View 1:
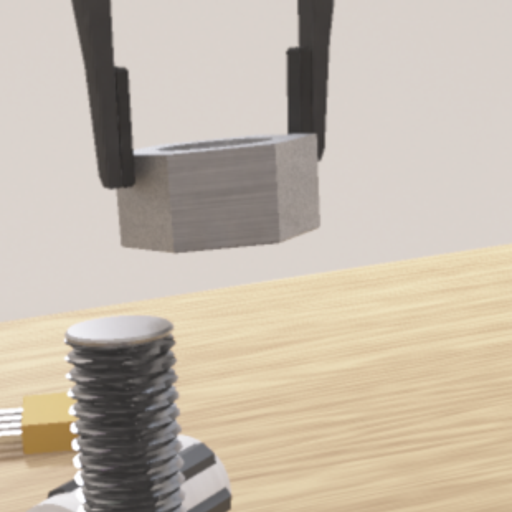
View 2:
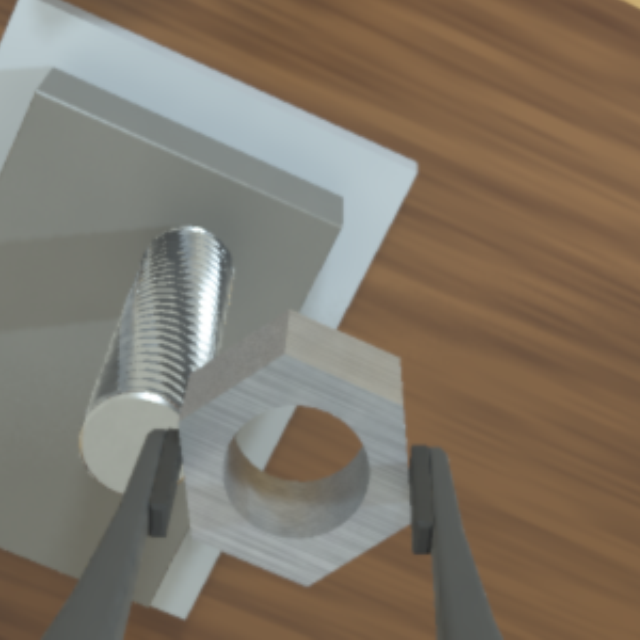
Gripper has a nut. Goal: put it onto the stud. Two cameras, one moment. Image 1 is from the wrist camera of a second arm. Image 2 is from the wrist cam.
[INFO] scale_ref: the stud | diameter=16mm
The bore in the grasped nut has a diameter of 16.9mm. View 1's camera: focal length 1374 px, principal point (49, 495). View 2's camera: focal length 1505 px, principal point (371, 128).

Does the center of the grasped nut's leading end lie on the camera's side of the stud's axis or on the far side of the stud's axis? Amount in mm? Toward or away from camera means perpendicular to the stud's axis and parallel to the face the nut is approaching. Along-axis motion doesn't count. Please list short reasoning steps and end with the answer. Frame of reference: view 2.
View 2: leading end at (300, 419), stud at (137, 447)
View 1: leading end at (220, 237), stud at (118, 326)
Let g be the gap along the axis, d the offset away from view 2's camera, and s the offset to the right in view 2
s ≈ 19.6 mm
In view 2 it looks -8.1 mm out along the axis: 0.51 g + 0.86 d - 0.08 s = -8.1
In view 1 it looks 11.9 mm out along the axis: 0.98 g - 0.21 d + 0.05 s = 11.9
Solving: g = 8.4 mm, d = -12.6 mm
Answer: 12.6 mm to the camera's side
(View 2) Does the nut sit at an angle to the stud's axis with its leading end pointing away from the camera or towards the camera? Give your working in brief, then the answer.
Leading end at (300, 419)
10 mm back along its center line: (297, 458)
If it were straight, that would be at (296, 461)
The difference has a component of 3.2 px towards the camera
At about 7.59 px/mm, that's 3.2 / 7.59 = 0.4 mm
Its tail end leans asin(0.4 / 10) = 2° that way, so its leading end points away from the camera
Answer: away
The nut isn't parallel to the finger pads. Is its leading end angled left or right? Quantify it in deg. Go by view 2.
0°
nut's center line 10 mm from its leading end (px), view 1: (215, 169)
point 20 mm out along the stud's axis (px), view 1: (108, 181)
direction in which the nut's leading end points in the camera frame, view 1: [0.10, 0.95, 0.29]
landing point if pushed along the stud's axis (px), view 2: (302, 388)
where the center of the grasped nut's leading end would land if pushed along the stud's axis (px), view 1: (223, 293)
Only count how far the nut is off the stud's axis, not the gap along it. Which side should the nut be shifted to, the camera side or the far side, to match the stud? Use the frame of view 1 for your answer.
The camera side, 17.6 mm.
